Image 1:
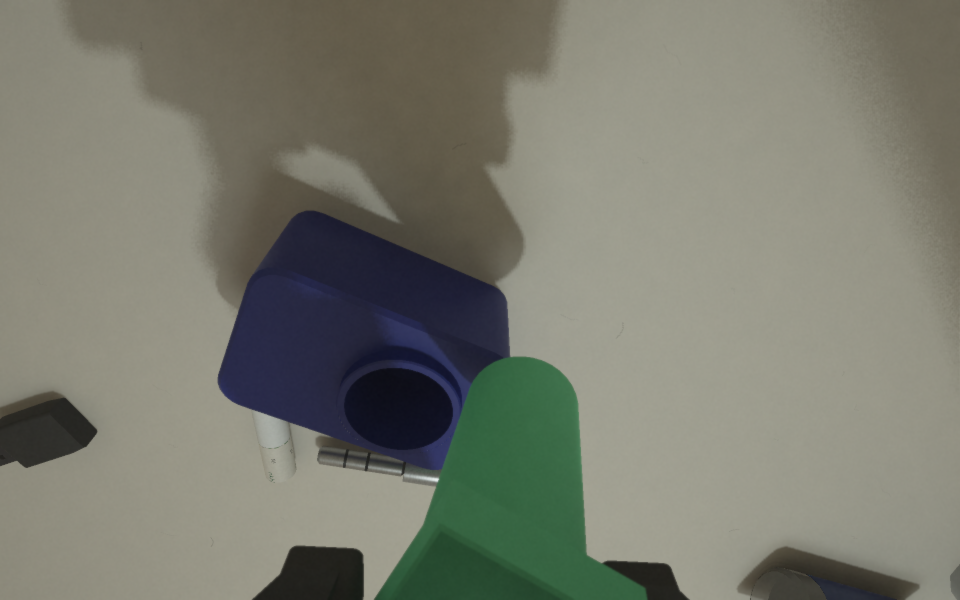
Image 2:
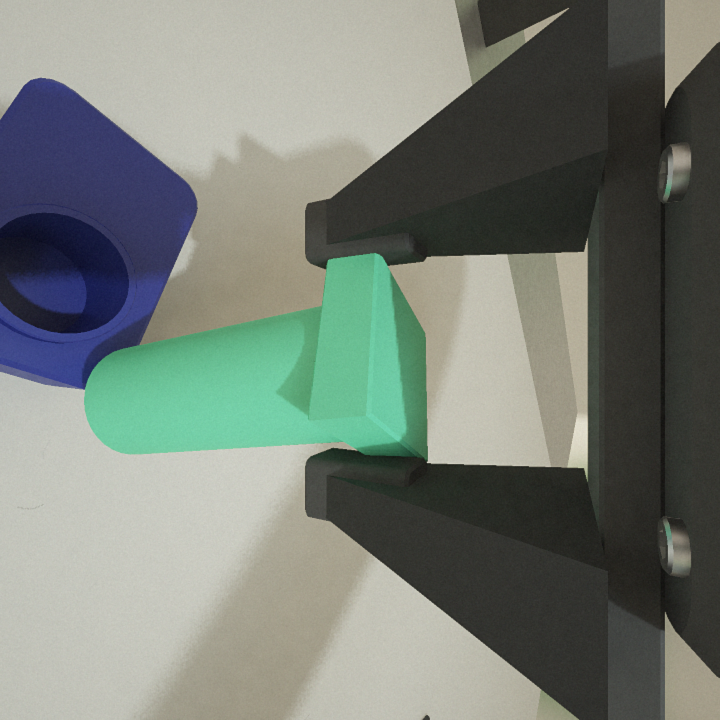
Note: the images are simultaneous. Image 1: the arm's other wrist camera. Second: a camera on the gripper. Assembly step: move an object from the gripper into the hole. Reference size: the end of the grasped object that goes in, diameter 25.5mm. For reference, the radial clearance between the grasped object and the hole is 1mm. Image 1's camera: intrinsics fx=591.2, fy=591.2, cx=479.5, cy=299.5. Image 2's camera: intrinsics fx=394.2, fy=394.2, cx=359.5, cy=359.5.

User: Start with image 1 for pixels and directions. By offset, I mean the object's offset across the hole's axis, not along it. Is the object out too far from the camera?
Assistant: No
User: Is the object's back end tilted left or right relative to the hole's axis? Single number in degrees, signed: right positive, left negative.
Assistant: -7.9
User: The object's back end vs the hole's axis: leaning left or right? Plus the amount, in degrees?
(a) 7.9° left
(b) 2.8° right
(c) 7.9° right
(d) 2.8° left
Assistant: a
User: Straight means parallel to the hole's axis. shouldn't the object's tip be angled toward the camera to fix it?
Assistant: yes
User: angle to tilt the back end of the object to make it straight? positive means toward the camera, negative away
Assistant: -14.0°
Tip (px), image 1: [522, 408]
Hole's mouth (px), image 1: [398, 410]
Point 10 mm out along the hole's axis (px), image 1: [393, 439]
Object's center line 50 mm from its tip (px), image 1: [500, 565]
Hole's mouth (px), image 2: [65, 274]
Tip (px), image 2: [139, 400]
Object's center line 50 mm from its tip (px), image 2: [321, 375]
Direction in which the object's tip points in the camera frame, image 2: [-0.91, 0.14, 0.39]
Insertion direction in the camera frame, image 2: [-0.80, 0.00, 0.60]
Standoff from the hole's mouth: 10 mm
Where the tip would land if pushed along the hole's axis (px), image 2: [121, 397]
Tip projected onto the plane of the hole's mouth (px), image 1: [519, 380]
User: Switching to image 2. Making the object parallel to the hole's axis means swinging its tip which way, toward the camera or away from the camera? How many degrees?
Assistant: Away, 15.0°
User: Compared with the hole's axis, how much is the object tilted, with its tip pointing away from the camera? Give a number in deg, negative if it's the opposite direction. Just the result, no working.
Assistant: -15.0
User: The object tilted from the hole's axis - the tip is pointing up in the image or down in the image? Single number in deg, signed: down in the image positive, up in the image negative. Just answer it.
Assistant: 5.9
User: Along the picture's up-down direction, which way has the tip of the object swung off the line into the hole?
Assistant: Downward
